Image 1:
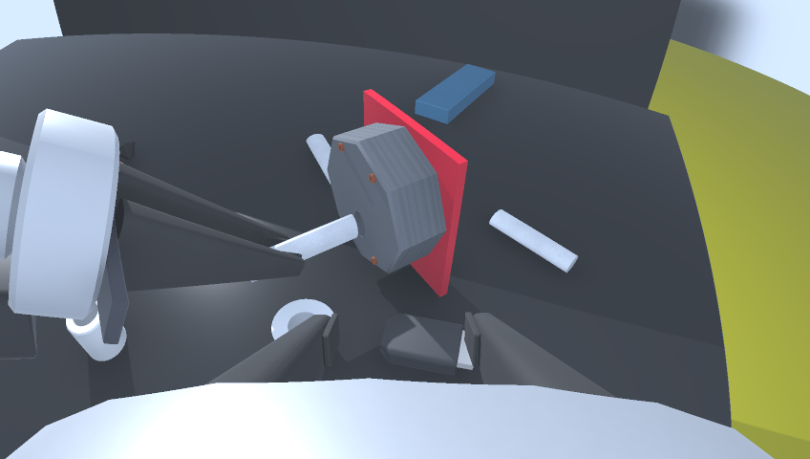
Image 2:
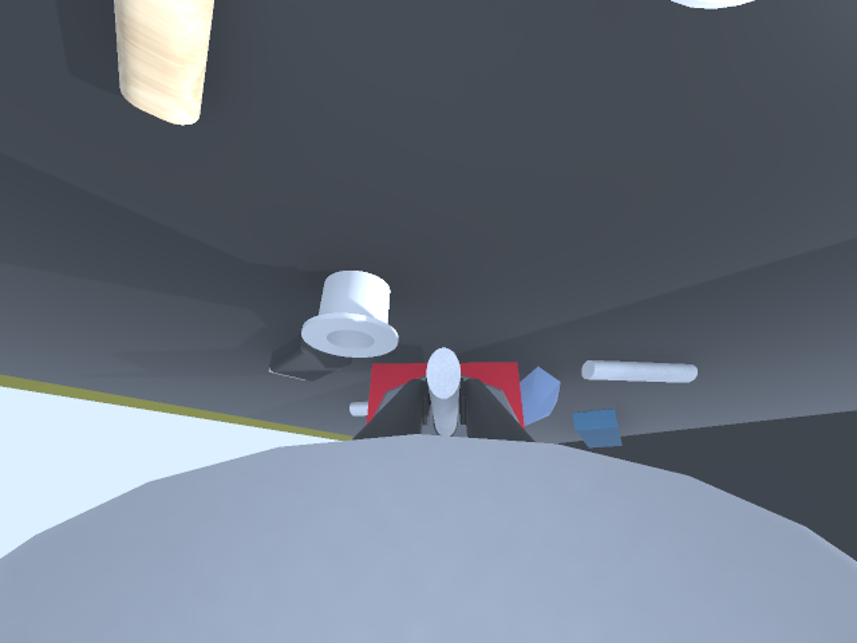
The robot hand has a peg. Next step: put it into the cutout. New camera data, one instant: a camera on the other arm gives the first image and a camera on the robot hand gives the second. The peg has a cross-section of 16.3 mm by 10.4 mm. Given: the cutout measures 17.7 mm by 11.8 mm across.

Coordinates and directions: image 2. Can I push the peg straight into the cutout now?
Yes. It's lined up and straight, so slide it straight in.
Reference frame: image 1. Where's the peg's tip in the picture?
[353, 226]
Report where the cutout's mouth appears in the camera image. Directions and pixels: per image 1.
[359, 224]
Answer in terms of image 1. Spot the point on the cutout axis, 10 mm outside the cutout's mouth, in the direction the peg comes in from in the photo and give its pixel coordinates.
[344, 230]
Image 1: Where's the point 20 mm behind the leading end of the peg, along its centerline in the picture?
[321, 239]
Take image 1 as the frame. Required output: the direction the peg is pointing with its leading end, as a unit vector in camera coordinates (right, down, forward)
[0.83, -0.37, 0.42]
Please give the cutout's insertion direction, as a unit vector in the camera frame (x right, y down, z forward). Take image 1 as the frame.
[0.83, -0.37, 0.42]
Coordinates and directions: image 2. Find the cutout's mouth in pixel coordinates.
[445, 420]
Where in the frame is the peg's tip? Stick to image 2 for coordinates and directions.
[445, 419]
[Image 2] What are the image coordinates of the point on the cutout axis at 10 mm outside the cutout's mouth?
[445, 415]
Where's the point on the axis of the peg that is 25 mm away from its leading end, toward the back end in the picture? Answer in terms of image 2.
[445, 405]
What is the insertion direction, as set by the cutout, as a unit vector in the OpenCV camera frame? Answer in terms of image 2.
[0.01, 0.49, 0.87]
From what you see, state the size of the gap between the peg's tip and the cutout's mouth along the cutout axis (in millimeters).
3.8 mm
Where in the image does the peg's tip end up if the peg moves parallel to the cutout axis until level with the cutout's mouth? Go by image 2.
[445, 420]
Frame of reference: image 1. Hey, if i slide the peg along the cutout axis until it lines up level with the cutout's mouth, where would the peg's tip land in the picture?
[359, 223]
